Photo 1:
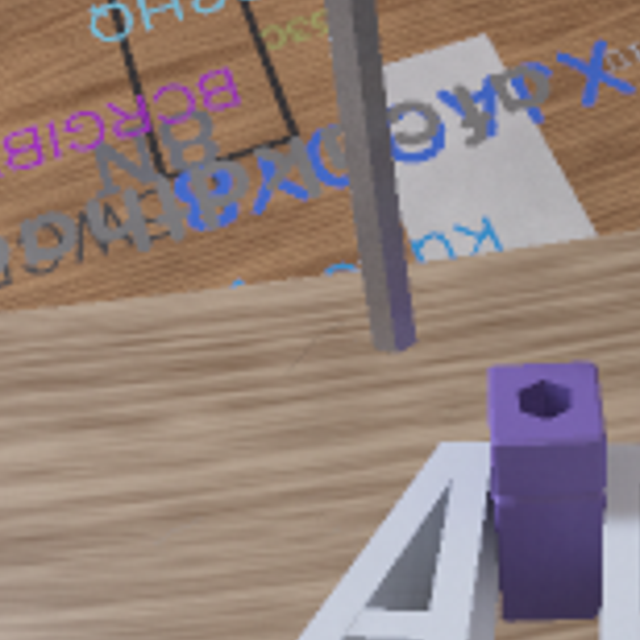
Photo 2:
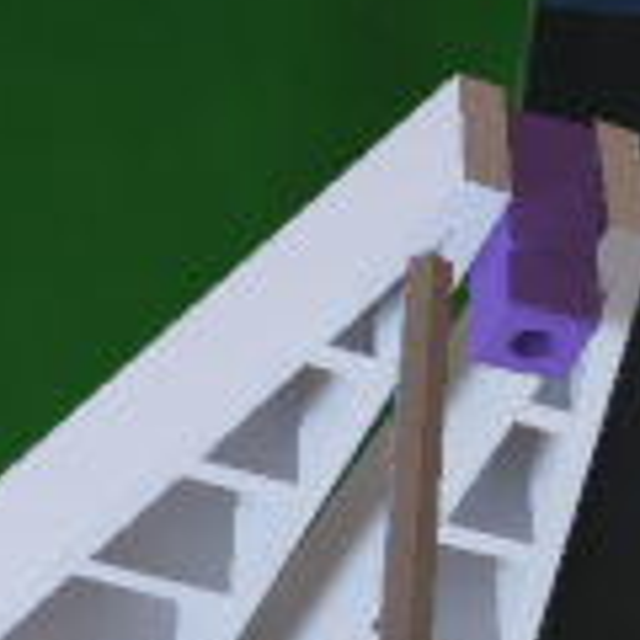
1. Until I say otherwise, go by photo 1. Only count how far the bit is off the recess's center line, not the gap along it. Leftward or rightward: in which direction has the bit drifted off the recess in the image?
Leftward

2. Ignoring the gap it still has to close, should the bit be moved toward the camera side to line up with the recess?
Yes

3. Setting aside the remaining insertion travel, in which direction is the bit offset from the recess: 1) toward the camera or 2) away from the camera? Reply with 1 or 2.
2

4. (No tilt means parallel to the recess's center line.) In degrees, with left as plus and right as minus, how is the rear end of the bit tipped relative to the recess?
+2°

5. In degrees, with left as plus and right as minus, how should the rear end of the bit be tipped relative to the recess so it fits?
-2°
